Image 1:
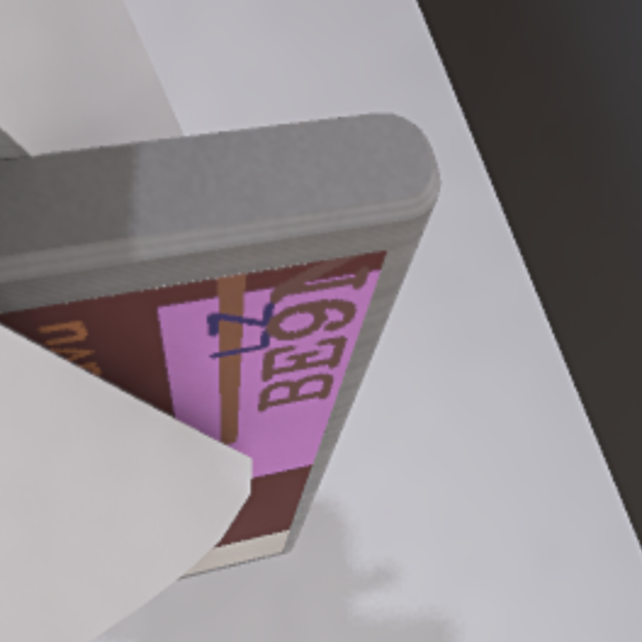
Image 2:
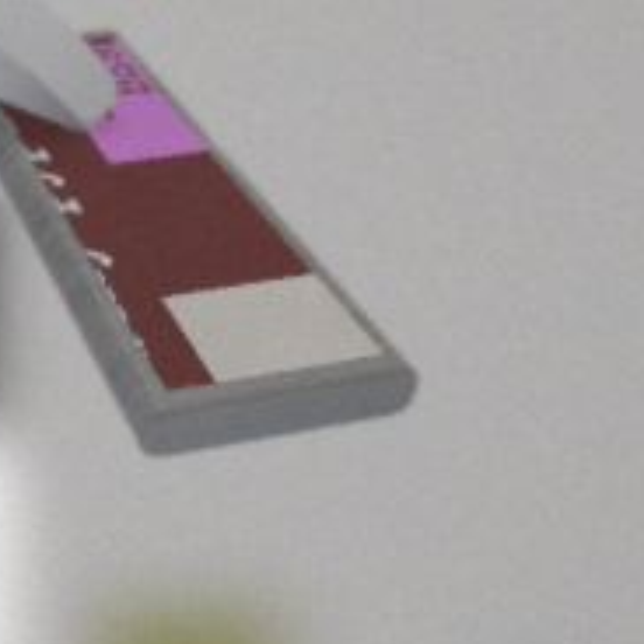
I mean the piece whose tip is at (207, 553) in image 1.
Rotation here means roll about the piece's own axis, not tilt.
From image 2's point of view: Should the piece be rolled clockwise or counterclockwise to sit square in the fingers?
counterclockwise
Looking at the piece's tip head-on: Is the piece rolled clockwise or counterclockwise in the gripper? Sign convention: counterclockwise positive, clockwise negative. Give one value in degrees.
-16
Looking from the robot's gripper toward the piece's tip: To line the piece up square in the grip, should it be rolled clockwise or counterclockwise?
clockwise
